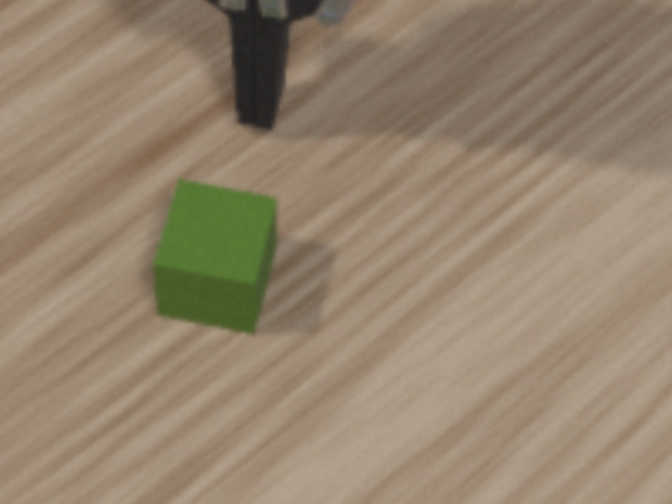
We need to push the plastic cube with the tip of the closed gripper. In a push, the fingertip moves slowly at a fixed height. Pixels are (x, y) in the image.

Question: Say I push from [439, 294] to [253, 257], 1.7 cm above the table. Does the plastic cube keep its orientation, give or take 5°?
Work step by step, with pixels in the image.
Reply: In the image, it goes mostly left.
The center of mass is at [216, 257]. Projected to the push's height, it's at [216, 249].
The push's line passes through the center of mass.
Pushing left, through the center of mass, slides it with almost no turn.
Answer: Yes
